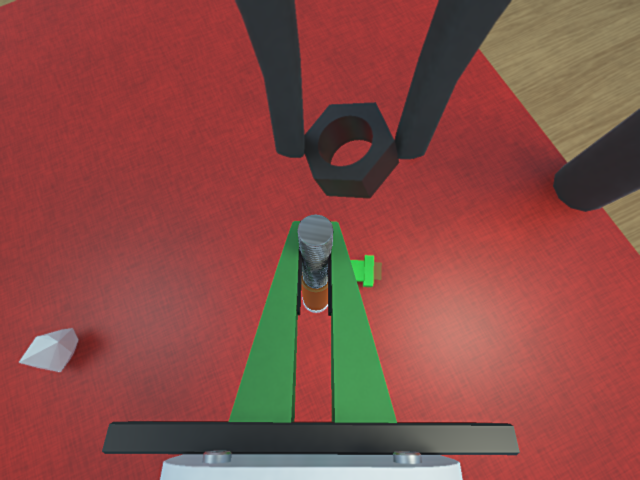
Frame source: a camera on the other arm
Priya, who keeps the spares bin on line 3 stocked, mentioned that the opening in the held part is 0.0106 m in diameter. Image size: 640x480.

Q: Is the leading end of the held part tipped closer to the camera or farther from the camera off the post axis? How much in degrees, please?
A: 9 degrees farther
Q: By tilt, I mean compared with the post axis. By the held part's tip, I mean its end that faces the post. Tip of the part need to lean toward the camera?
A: Yes
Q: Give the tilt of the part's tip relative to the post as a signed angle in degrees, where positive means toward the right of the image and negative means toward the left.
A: +18°
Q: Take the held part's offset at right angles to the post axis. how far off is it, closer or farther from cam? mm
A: farther, 4.6 mm
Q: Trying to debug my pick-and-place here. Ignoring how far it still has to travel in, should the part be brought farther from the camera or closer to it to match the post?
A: Closer
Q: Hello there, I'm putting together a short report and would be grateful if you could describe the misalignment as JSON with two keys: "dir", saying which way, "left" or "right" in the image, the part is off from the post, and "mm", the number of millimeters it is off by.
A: {"dir": "right", "mm": 8.0}
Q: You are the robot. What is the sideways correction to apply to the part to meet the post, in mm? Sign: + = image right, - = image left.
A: -8.0 mm
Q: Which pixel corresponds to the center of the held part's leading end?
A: (354, 162)
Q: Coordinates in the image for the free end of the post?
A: (315, 229)
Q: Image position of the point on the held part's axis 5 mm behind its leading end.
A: (349, 150)
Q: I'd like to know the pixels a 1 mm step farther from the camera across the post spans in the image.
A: 3.3
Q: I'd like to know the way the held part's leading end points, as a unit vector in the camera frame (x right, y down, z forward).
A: [0.32, 0.28, 0.91]
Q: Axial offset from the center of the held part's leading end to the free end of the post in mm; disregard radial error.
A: 23.5 mm
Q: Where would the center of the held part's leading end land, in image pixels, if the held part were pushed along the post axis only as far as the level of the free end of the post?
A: (346, 216)
